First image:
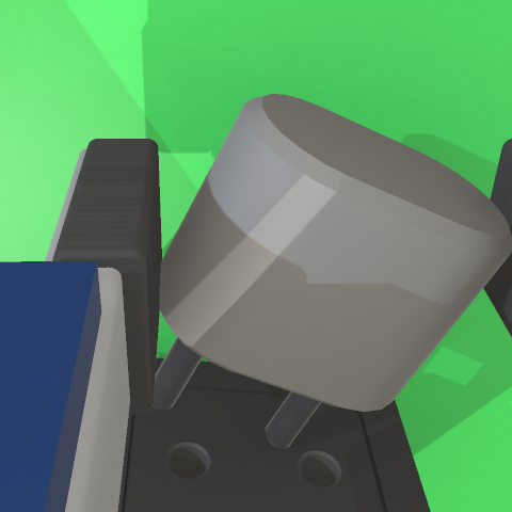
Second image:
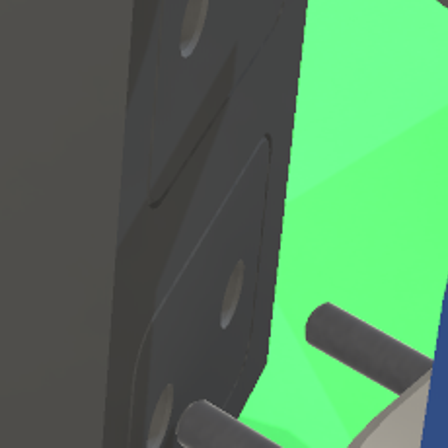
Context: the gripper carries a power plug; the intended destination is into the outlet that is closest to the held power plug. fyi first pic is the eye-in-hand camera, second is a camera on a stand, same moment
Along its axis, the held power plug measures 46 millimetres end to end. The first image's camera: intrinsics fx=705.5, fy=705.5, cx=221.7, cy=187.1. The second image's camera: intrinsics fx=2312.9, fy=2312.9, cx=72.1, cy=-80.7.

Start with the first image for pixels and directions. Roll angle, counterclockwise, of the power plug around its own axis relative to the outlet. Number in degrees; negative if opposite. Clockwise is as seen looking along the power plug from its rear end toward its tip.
0
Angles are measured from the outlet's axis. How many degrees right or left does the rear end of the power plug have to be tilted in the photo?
18° left.
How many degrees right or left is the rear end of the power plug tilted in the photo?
18° right.
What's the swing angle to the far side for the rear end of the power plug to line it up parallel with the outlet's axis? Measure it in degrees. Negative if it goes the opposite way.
-4
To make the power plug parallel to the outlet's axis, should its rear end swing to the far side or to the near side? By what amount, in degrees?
4 deg to the near side
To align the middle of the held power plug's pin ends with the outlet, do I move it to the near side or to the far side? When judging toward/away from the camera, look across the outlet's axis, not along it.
near side
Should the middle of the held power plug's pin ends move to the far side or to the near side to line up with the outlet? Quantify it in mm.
3.2 mm to the near side
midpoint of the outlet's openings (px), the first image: [254, 464]
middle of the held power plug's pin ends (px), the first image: [218, 419]
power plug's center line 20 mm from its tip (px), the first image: [283, 320]
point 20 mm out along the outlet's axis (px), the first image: [276, 359]
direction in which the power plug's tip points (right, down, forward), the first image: [-0.44, 0.80, 0.42]
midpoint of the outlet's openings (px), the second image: [197, 354]
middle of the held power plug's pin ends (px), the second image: [253, 368]
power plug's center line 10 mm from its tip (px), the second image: [343, 421]
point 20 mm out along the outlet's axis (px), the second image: [417, 420]
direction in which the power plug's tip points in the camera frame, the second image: [-0.75, -0.36, 0.55]
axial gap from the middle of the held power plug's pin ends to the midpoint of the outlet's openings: 3.8 mm
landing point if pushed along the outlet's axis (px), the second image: [214, 356]
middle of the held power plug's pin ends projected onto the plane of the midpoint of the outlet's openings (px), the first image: [215, 437]
